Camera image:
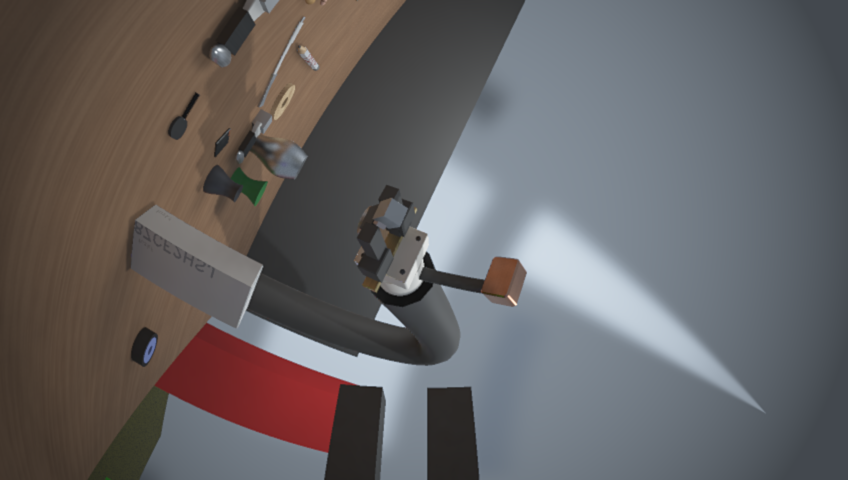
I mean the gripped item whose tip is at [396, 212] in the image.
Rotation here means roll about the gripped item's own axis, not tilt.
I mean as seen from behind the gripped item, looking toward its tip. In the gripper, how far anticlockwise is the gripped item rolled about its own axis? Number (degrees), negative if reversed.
-4
